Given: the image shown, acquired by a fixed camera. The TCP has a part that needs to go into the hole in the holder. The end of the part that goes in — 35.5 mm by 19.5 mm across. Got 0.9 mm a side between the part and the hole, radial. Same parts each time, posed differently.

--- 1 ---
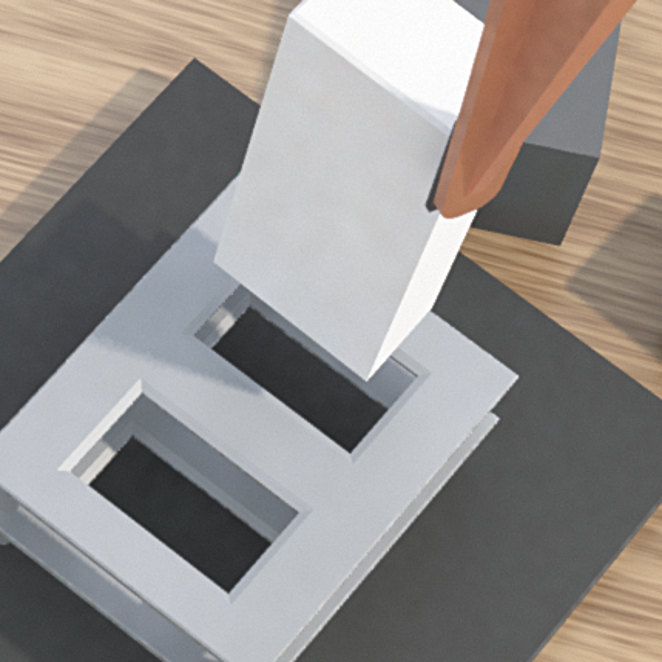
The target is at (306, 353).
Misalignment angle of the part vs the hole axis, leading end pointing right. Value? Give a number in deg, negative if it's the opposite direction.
-2

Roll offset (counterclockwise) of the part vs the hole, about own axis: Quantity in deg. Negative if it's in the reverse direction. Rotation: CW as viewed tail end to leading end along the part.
0

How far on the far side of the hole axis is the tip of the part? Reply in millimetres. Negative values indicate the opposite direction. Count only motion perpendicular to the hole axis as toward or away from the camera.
3
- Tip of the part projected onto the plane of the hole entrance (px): (306, 336)

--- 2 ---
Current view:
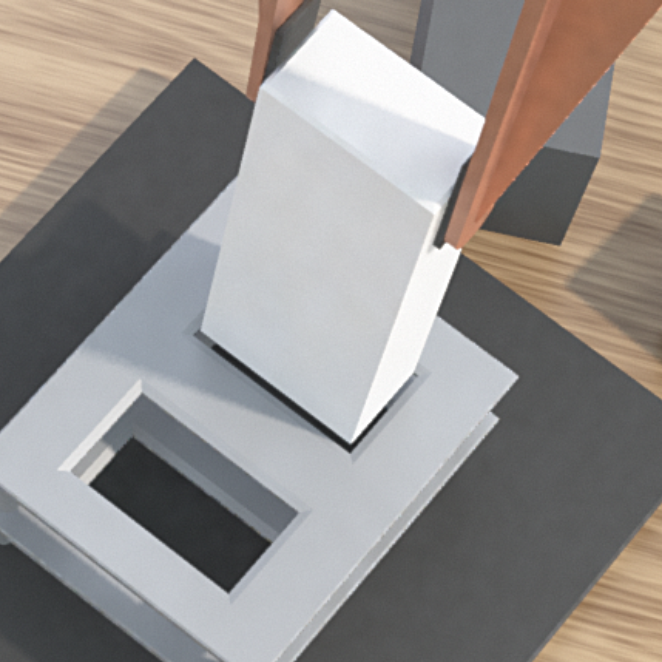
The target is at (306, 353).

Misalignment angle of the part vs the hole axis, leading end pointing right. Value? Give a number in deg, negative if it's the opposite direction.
0

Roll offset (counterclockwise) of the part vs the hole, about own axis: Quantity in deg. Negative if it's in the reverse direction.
0

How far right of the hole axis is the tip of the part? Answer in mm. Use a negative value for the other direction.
0

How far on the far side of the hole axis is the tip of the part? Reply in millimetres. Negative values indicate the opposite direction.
0
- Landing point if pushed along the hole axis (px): (306, 353)

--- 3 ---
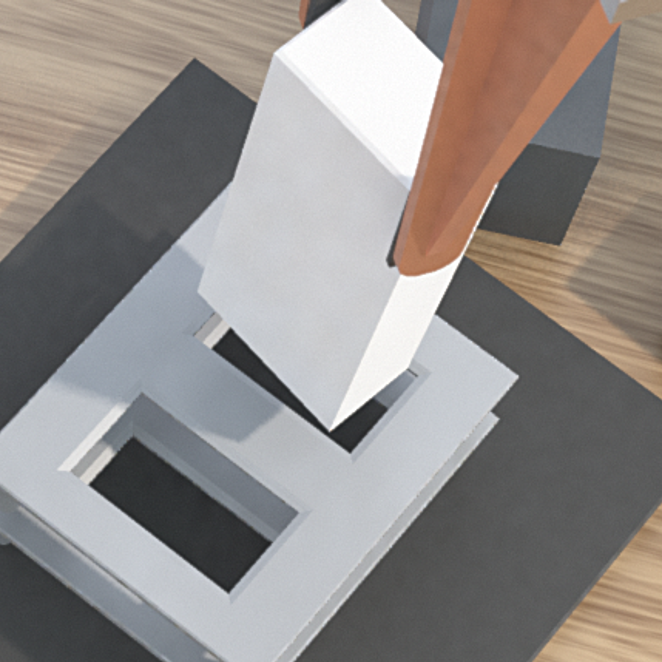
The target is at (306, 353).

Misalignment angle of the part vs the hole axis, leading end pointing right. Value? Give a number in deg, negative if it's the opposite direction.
-2

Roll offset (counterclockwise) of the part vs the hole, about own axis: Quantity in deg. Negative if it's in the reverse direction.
-9

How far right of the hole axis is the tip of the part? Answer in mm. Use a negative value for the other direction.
-2

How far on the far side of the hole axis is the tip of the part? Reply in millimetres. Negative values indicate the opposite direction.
-5
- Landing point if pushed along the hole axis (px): (288, 372)

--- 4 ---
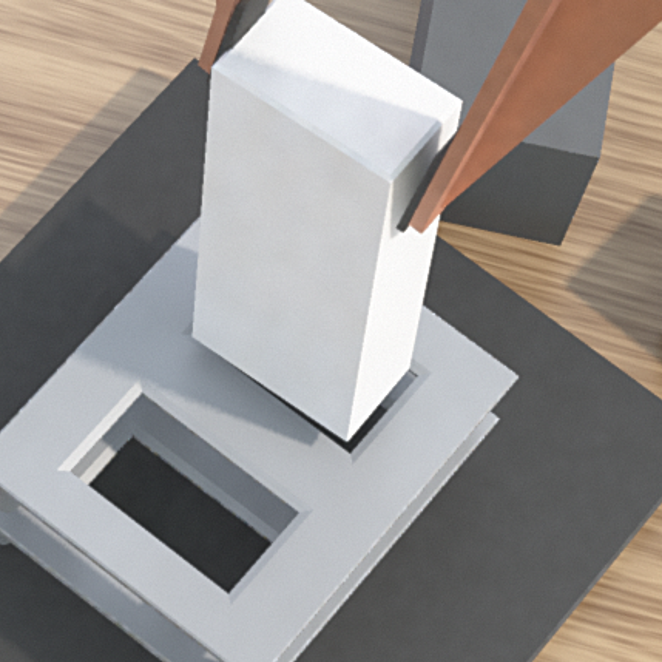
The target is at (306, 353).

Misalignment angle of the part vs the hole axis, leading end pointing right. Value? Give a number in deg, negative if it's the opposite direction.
5

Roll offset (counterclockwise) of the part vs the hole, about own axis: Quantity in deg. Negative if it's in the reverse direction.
1

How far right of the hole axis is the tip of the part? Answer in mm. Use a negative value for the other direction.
-1

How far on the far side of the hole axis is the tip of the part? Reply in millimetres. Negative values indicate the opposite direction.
-3
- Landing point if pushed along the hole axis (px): (296, 365)

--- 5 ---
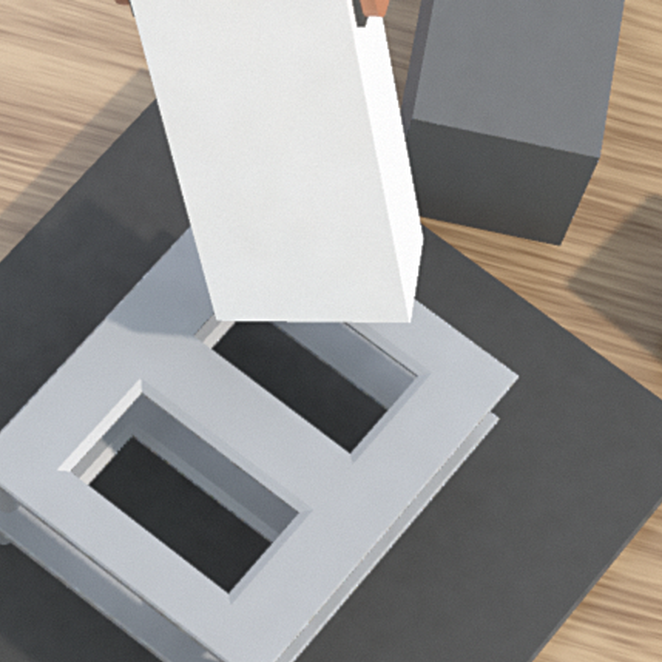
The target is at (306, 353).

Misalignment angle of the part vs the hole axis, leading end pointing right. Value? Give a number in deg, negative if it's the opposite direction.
19

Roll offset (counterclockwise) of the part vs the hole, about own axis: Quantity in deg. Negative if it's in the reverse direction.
30

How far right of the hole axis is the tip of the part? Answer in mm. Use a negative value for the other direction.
-1

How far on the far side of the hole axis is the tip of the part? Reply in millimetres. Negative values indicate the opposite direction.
5
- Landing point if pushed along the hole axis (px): (306, 328)

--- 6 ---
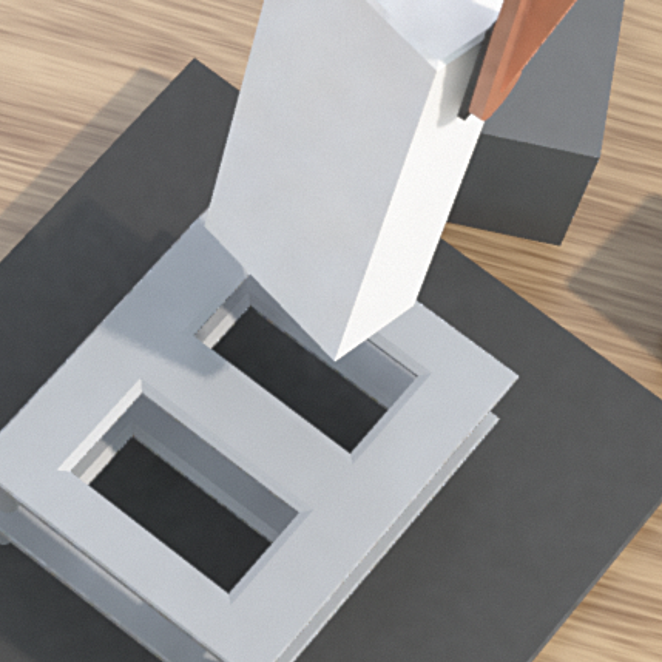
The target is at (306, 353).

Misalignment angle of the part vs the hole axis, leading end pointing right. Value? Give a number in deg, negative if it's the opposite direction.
-1

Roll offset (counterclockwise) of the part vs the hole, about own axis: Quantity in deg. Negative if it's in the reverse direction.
-11

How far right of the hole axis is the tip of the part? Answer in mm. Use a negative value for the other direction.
-4

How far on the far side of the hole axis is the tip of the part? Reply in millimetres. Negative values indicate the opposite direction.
5
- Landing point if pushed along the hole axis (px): (291, 322)

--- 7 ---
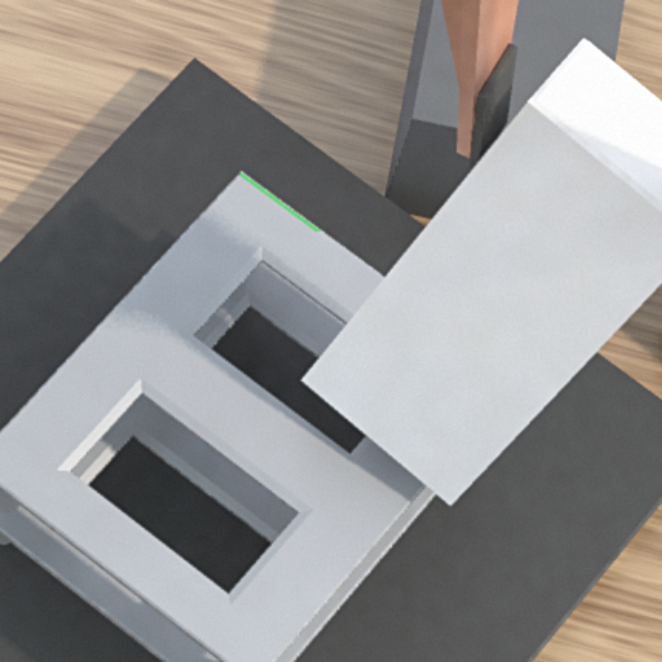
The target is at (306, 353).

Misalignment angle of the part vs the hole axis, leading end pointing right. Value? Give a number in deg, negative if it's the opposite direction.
-13

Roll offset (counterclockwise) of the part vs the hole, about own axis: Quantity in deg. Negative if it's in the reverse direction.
2

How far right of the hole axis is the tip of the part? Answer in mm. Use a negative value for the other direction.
20

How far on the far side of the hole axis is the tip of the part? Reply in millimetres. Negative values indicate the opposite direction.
-8
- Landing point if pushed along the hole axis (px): (395, 425)
